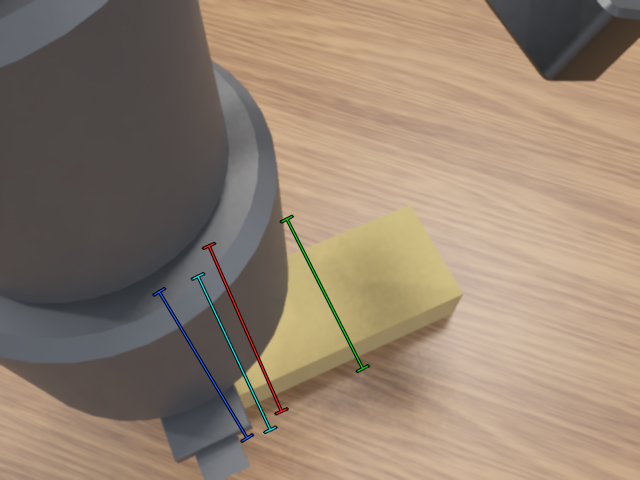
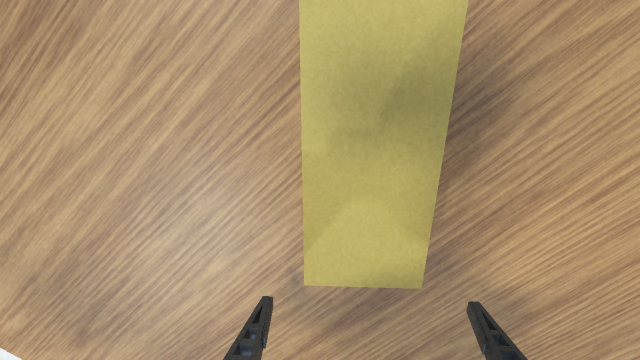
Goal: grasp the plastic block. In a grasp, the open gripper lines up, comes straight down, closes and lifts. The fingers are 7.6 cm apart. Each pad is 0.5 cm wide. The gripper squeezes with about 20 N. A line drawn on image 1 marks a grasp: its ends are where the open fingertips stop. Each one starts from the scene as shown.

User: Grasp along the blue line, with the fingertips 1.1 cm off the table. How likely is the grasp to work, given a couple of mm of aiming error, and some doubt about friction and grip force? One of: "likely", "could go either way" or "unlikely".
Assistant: unlikely

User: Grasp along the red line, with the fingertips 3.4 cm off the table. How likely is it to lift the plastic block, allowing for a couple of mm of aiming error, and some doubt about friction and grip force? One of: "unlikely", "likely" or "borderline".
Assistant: unlikely
